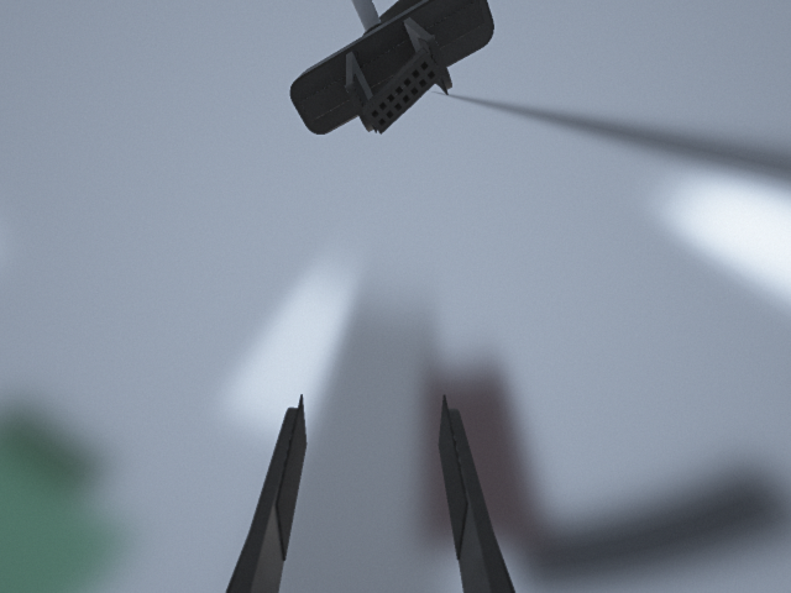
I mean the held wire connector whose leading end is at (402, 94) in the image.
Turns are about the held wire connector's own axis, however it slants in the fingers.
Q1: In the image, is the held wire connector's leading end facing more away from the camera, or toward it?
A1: toward
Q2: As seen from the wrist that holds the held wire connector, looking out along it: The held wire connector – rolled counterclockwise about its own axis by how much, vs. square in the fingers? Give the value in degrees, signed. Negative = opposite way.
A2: -15.1
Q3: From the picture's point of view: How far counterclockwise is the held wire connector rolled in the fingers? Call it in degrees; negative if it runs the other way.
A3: 15.1
